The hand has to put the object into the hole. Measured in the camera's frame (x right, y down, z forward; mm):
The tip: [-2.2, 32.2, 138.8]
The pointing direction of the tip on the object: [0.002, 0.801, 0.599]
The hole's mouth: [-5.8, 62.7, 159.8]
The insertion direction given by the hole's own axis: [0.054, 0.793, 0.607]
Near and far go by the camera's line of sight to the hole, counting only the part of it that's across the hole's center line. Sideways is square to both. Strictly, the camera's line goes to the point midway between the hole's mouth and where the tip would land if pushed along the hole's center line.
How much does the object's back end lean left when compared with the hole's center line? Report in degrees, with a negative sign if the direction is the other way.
-3
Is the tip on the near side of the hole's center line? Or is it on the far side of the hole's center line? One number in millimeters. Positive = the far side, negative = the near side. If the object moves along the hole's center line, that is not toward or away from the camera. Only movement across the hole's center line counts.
+1
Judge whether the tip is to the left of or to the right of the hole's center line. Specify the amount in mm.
6 mm right
